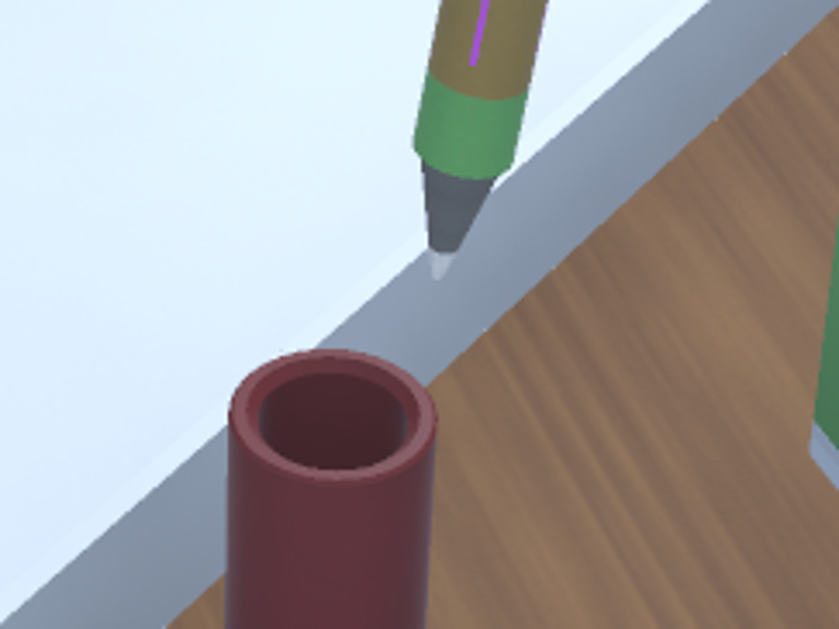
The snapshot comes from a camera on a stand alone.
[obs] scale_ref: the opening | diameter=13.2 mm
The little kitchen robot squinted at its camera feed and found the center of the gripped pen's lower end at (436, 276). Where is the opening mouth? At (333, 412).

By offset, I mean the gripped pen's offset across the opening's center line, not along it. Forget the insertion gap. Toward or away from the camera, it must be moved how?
Toward the camera
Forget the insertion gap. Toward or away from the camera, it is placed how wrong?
Too far away from the camera
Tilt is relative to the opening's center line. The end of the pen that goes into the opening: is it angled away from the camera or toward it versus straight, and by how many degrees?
Toward the camera, 4°
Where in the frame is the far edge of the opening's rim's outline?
(336, 364)
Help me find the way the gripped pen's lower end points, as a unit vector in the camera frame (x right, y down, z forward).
[-0.13, 0.88, 0.45]
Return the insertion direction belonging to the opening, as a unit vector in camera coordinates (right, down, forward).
[0.00, 0.86, 0.50]
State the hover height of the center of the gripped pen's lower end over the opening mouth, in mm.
9 mm
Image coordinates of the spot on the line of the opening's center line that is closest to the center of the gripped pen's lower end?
(336, 328)
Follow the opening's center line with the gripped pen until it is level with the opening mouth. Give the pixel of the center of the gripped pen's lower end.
(432, 359)
